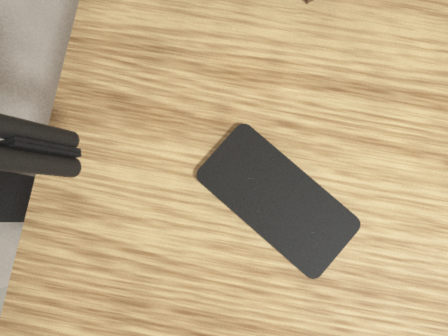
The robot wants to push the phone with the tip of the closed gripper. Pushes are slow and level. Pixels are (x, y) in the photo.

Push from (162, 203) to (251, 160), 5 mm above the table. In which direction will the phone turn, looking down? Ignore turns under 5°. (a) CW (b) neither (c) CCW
a
